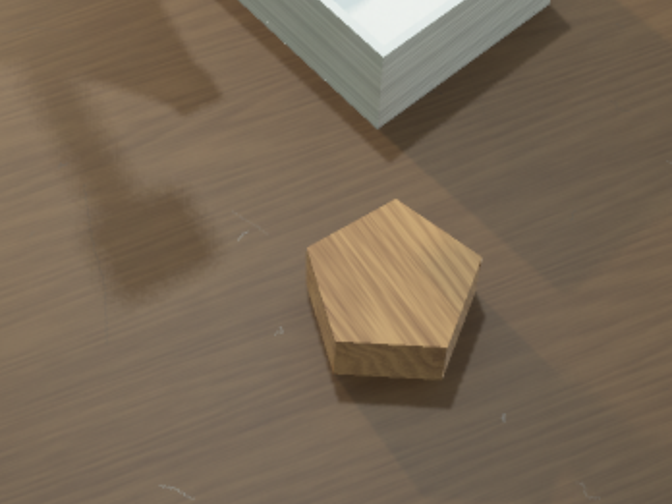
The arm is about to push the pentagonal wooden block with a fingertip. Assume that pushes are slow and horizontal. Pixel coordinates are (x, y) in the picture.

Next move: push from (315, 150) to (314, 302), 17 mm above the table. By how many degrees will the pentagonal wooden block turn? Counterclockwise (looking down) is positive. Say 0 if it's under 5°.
31
